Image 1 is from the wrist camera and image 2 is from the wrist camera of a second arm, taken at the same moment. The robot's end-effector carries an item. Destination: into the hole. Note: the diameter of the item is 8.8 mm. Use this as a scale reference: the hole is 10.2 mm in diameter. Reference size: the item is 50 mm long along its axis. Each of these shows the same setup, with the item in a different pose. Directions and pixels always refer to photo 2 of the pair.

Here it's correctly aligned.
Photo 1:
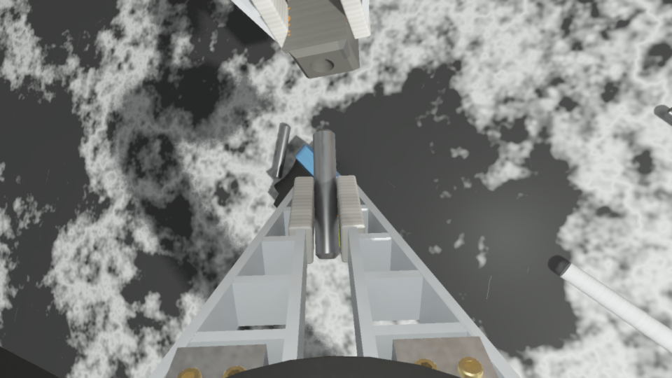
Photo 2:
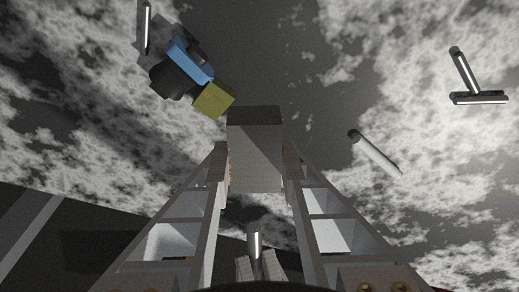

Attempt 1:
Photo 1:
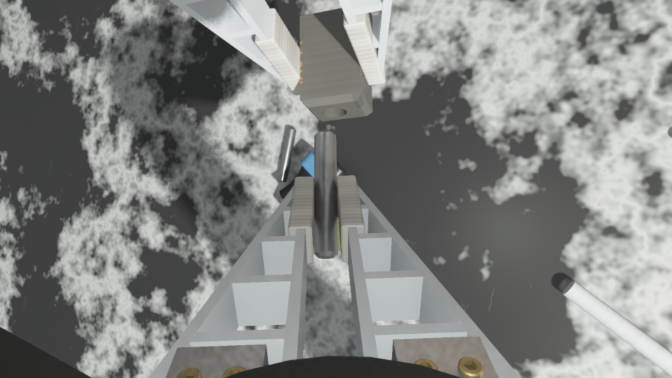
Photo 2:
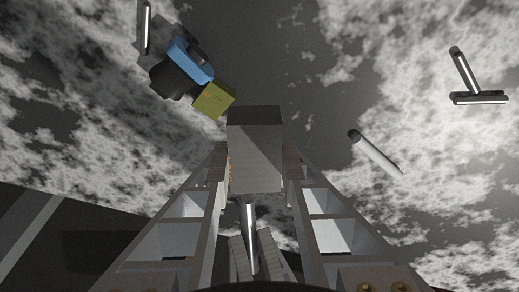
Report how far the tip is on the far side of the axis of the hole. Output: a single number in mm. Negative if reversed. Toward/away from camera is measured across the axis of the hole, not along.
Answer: -1.1
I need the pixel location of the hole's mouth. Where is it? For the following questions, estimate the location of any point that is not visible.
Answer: (252, 182)

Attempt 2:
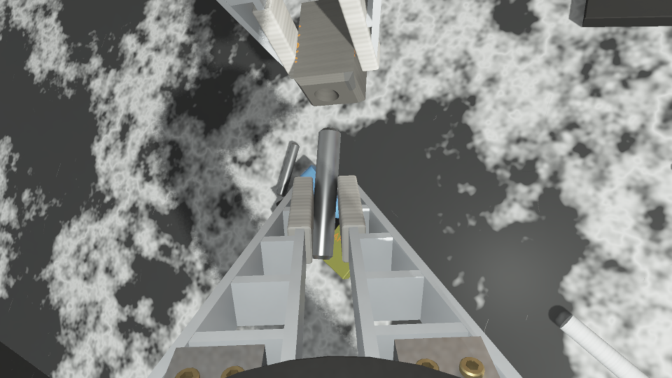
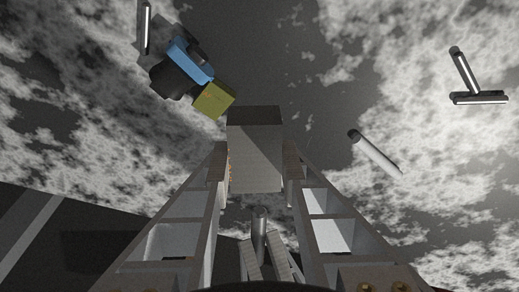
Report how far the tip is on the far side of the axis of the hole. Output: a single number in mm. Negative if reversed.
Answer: -2.1
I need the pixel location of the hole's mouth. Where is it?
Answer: (252, 182)

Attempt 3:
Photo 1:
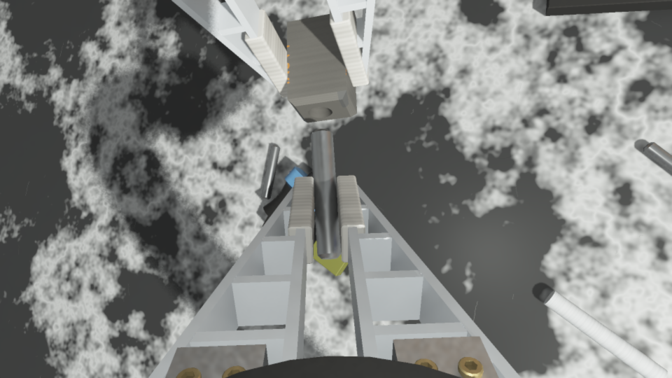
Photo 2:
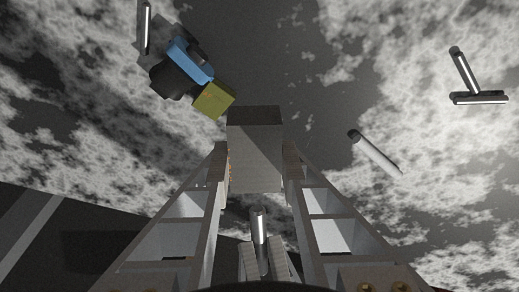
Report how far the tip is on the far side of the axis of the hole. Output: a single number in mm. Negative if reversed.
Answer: -6.6
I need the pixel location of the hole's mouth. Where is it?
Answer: (252, 182)

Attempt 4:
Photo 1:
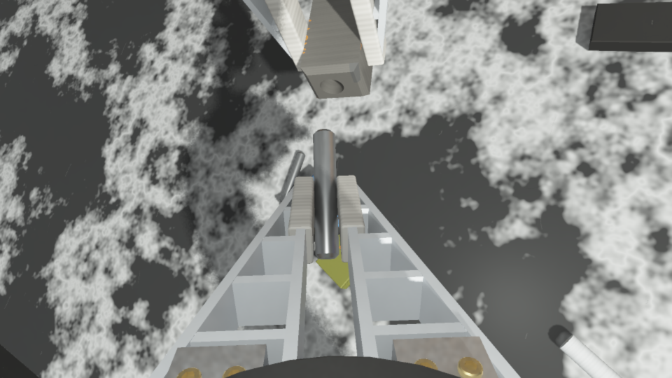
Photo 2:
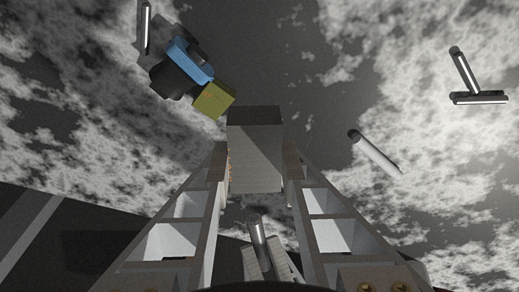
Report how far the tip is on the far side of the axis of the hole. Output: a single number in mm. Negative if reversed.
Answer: -1.5
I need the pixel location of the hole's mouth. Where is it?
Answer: (252, 182)
